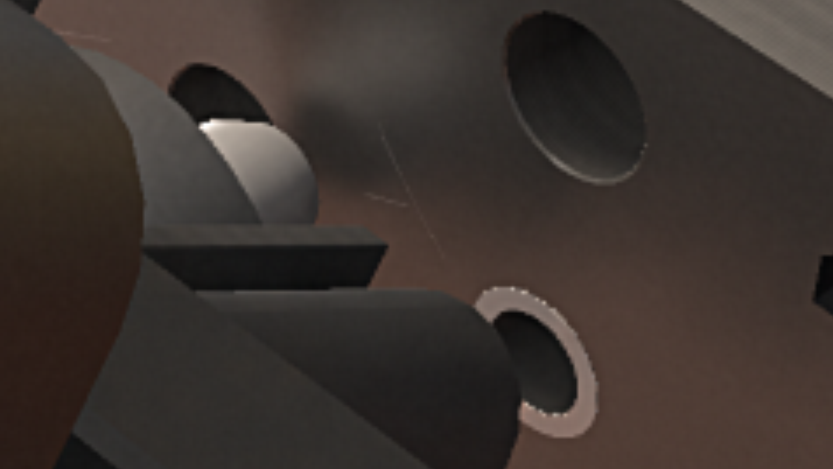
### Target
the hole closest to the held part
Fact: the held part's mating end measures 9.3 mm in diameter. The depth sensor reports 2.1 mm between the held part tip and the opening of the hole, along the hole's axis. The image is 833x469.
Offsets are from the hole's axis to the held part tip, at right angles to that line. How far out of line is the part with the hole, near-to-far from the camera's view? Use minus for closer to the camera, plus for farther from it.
-5.7 mm
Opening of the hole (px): x=227, y=141
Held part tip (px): x=277, y=177
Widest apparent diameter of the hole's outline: 167 px
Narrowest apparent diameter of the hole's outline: 92 px
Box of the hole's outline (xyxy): [169, 66, 286, 215]
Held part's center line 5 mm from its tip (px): x=212, y=213
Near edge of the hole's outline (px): x=266, y=116
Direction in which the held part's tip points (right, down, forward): [0.79, -0.42, 0.44]
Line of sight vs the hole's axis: 56.8°
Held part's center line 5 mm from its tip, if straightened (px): x=213, y=216
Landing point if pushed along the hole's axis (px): x=304, y=160
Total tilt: 2.0°
